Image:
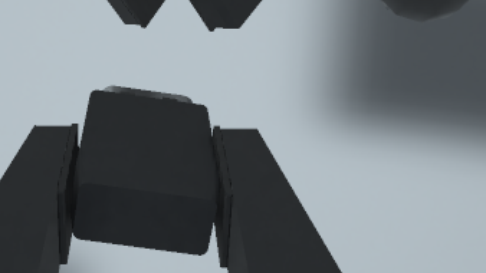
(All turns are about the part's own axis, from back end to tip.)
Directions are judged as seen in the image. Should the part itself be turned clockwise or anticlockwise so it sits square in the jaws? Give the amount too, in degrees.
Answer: Anticlockwise, 8 degrees

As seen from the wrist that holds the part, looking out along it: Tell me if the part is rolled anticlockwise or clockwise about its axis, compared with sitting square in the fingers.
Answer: Clockwise

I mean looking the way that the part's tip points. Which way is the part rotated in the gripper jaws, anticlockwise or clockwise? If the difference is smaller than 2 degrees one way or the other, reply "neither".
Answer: Clockwise

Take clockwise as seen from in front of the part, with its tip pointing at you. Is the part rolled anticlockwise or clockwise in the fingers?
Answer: Anticlockwise
